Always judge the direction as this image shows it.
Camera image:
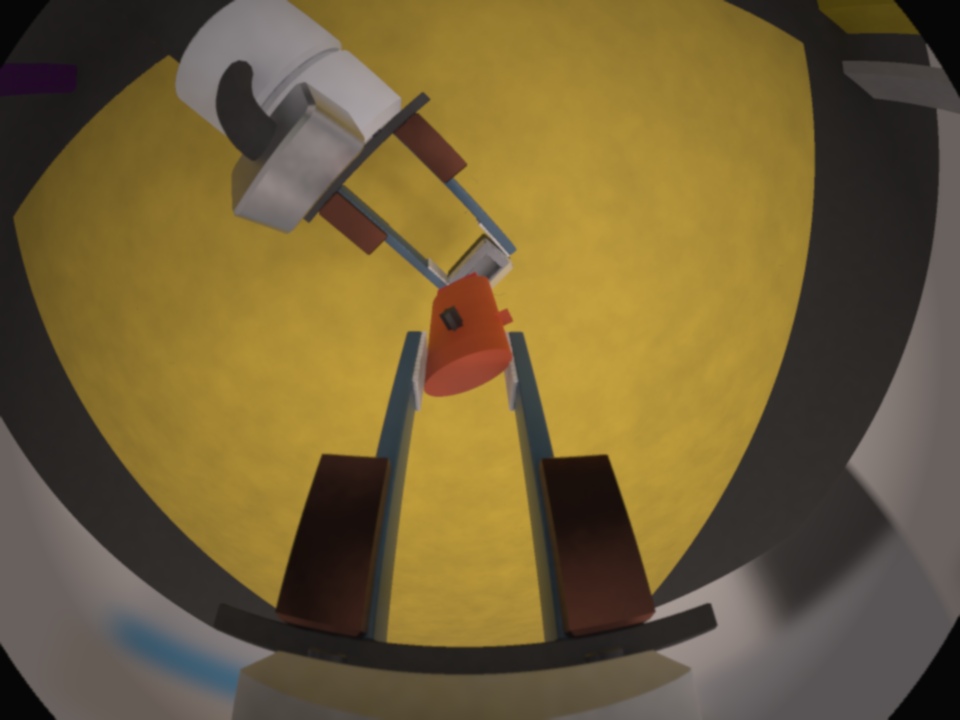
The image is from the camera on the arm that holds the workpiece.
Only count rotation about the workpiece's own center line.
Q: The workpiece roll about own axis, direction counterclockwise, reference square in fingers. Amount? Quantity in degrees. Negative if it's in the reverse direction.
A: 27.0
